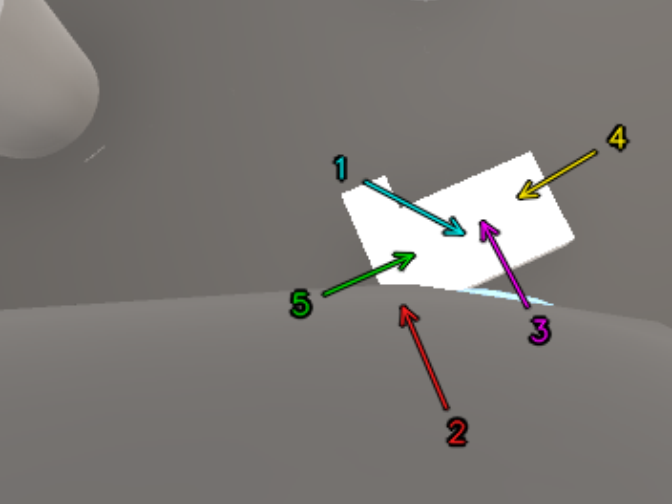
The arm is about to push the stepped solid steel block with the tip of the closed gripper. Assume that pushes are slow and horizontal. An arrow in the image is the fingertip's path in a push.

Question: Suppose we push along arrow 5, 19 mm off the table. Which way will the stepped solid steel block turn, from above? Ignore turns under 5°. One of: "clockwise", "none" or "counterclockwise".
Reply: none
